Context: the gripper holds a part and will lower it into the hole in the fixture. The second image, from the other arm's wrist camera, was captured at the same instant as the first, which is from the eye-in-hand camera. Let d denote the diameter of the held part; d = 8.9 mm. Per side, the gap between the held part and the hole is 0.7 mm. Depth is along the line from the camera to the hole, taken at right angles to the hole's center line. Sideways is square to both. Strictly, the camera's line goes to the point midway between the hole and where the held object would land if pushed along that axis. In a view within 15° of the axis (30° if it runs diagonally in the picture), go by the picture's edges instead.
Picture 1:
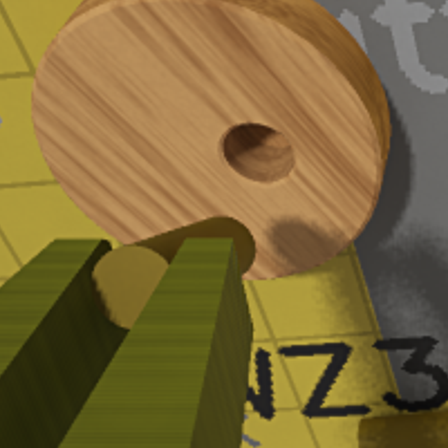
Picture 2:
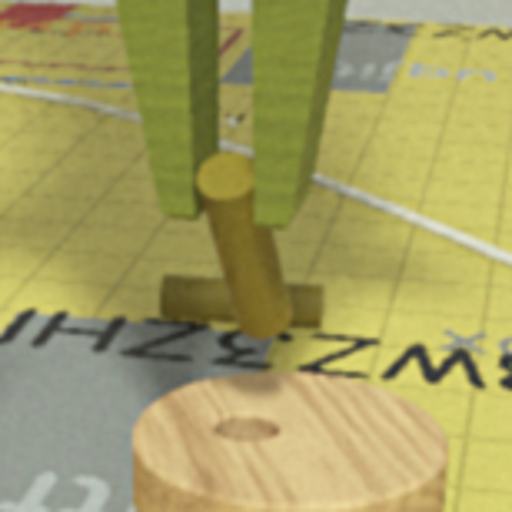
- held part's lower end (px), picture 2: [264, 316]
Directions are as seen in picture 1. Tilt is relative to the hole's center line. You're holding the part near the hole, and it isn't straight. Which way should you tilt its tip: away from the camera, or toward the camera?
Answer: toward
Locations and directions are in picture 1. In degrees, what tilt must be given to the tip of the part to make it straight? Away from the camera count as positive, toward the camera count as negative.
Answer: -30°
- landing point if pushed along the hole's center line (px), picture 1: [251, 172]
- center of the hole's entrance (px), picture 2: [247, 426]
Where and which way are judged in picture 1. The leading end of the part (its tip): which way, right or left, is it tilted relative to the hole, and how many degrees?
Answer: Right, 12°
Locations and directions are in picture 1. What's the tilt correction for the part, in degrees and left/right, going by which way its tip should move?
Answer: 12° left
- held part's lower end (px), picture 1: [222, 248]
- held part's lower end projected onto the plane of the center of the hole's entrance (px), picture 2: [260, 420]
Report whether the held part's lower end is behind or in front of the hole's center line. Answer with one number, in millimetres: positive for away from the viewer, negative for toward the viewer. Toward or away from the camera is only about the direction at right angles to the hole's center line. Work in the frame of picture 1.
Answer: 3.2
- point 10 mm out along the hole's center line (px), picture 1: [242, 196]
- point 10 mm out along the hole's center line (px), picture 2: [248, 368]
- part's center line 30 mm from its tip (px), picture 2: [230, 187]
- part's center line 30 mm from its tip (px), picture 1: [143, 283]
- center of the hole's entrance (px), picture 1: [258, 156]
